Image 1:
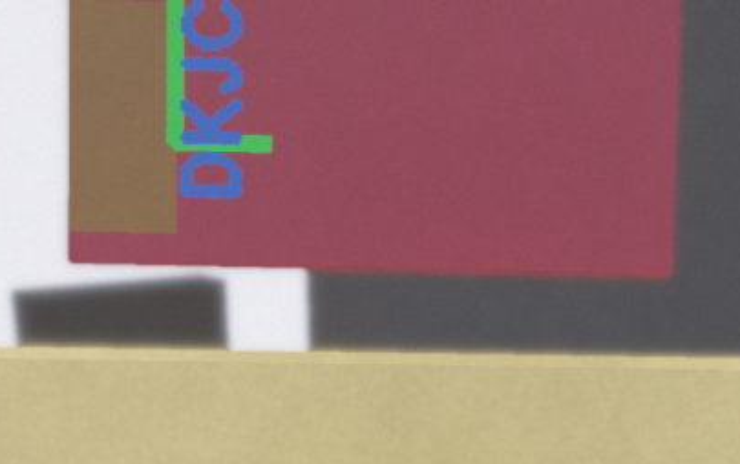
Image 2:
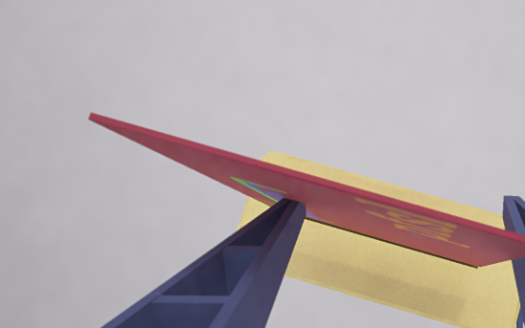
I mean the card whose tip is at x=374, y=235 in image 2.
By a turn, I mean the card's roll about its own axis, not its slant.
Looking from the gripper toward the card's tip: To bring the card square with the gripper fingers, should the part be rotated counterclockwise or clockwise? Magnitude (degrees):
Counterclockwise, 15°
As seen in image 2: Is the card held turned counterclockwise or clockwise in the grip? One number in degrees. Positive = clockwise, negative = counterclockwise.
15
